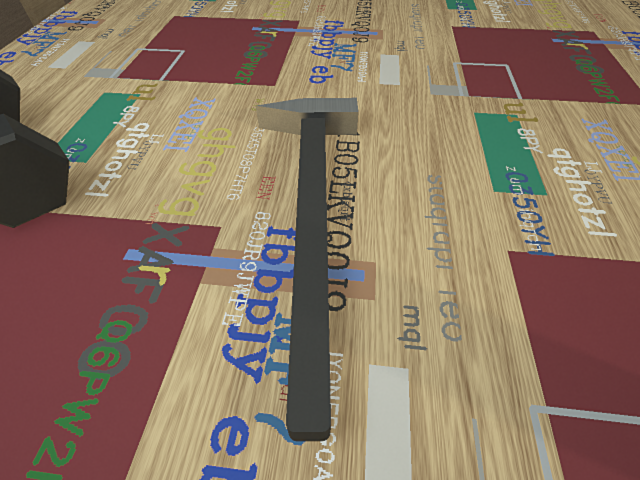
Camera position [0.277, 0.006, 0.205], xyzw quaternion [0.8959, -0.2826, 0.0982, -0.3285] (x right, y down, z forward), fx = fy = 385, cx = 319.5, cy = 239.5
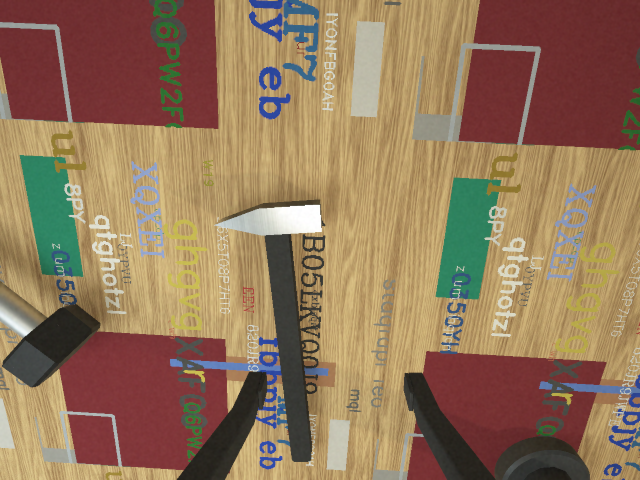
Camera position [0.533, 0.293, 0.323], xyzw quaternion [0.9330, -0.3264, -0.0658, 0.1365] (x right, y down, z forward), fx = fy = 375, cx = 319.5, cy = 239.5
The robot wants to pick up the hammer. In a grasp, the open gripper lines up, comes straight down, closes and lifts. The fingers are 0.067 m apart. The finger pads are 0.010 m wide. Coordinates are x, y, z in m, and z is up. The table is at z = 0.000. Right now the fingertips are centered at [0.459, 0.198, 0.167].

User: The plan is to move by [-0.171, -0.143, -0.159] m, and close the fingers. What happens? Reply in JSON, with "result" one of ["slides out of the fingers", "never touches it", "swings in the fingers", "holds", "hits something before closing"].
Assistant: {"result": "swings in the fingers"}

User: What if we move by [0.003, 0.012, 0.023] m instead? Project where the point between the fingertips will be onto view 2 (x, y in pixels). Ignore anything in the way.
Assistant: [323, 394]
